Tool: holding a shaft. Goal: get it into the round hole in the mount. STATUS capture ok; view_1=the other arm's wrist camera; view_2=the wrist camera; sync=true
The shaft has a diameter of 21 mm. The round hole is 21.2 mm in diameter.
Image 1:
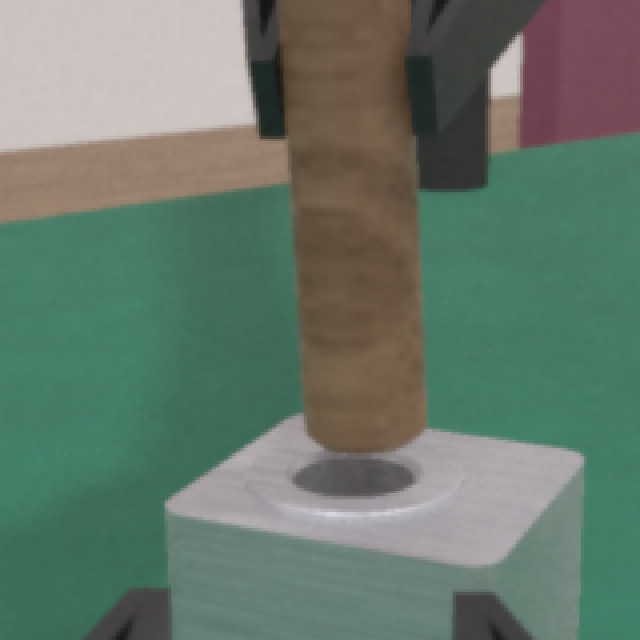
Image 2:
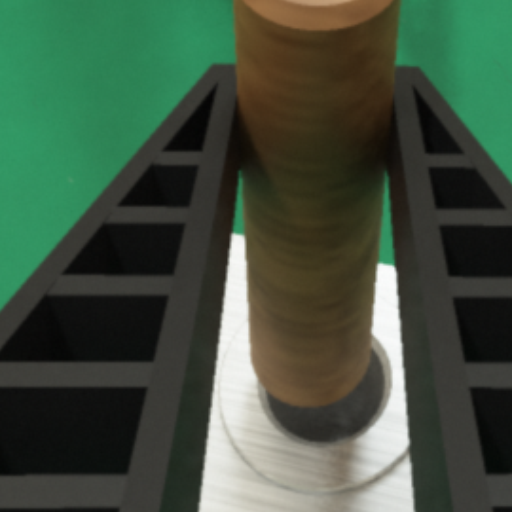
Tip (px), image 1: [366, 437]
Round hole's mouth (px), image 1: [354, 471]
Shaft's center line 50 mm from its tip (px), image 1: [351, 147]
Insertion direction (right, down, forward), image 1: [0.00, 0.96, 0.28]
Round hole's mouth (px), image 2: [325, 378]
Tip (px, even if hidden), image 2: [310, 352]
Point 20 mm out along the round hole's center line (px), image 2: [321, 315]
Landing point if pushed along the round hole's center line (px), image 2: [311, 372]
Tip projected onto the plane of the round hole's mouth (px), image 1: [366, 474]
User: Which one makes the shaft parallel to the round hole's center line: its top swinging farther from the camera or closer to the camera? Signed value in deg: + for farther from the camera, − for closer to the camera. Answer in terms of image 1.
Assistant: -1
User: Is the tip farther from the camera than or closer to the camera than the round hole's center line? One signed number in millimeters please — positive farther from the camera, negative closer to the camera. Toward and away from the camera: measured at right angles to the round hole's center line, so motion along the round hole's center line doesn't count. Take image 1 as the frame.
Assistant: -1.4
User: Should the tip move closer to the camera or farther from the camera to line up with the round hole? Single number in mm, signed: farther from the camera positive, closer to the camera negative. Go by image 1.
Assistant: 1.4
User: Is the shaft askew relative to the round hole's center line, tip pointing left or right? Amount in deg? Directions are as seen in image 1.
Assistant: Right, 3 degrees
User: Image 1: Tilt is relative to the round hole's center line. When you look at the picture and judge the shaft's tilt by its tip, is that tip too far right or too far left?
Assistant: The tip is too far right.
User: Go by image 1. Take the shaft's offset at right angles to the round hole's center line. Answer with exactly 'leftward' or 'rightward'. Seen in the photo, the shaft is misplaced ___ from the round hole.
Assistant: rightward
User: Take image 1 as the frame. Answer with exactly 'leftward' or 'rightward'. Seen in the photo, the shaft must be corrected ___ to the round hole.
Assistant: leftward
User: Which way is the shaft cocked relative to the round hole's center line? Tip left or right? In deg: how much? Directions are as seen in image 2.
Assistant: Left, 3 degrees
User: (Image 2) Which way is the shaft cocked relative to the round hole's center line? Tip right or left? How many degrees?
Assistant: Left, 3 degrees
